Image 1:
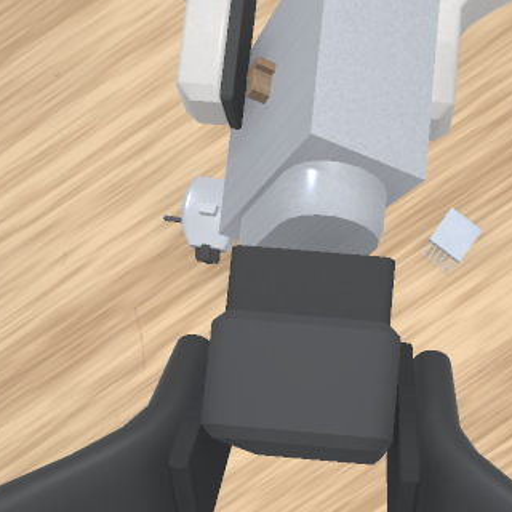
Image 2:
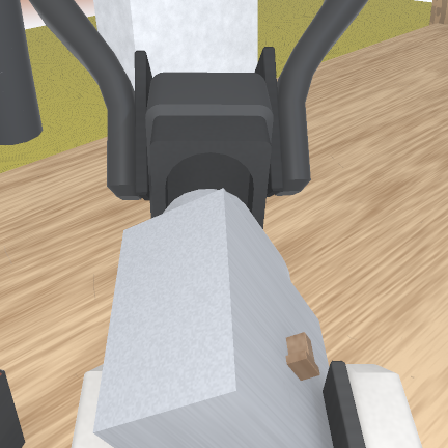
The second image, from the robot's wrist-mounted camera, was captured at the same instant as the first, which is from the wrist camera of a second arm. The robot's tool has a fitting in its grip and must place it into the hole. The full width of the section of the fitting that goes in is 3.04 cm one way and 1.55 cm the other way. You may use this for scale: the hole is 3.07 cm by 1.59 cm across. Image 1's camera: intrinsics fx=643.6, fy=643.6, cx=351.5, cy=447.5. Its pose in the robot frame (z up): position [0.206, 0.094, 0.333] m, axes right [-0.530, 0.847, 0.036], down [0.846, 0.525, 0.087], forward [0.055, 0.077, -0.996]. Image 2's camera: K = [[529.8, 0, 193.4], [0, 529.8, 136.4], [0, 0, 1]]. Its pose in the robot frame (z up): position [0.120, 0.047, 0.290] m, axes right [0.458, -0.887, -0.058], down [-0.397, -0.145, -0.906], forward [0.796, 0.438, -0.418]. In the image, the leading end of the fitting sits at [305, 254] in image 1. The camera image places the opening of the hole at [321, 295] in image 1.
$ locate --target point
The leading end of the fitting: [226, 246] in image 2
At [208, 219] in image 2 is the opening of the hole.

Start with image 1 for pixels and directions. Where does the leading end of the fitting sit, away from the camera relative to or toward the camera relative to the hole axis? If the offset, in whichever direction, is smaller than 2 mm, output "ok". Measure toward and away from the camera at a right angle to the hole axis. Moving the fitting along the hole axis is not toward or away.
ok
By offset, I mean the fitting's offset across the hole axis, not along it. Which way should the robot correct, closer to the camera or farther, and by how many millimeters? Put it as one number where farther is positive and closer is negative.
-0.8 mm
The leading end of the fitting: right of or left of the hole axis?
Left
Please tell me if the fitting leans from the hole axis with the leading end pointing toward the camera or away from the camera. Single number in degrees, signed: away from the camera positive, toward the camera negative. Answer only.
-2
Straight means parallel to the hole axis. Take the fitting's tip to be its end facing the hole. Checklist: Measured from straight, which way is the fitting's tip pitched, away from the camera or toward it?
The tip is pitched 2° toward the camera.
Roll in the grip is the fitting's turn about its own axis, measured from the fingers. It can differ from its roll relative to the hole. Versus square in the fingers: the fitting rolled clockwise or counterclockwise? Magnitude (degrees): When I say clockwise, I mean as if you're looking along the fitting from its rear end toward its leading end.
Counterclockwise, 30 degrees
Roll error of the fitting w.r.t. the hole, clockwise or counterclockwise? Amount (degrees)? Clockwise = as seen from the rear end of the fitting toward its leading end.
Counterclockwise, 30 degrees
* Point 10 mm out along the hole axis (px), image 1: [327, 231]
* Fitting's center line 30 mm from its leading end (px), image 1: [323, 72]
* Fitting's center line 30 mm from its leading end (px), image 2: [237, 418]
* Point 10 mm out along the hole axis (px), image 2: [209, 259]
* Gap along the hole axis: 6.2 mm
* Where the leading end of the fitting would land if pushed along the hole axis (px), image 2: [224, 221]
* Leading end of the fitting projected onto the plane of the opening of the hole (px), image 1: [301, 294]
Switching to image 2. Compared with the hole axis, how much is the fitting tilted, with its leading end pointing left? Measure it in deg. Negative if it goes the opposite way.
0
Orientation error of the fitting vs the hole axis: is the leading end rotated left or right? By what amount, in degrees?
0 degrees
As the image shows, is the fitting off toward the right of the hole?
Yes
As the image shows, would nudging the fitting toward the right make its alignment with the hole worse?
Yes
